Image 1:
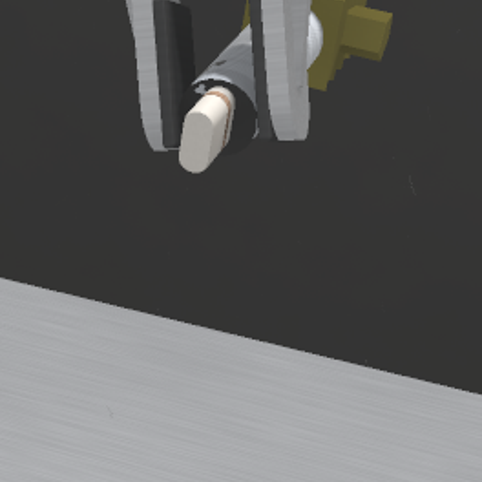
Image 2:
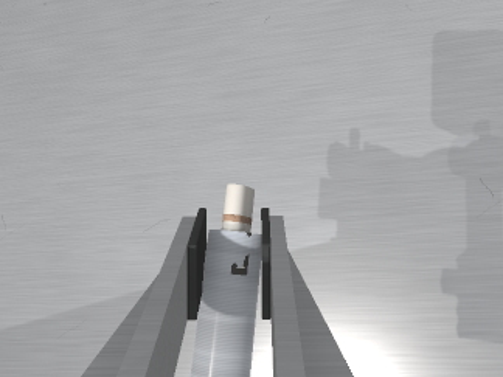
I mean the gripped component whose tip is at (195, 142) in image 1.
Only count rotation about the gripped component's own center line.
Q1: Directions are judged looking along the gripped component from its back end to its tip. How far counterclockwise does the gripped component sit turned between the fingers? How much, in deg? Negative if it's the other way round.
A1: 19
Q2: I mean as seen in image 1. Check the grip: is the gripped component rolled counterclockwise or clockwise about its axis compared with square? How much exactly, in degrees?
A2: Clockwise, 19°
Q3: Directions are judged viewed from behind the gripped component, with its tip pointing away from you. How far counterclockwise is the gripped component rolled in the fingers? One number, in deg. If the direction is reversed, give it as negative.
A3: 19
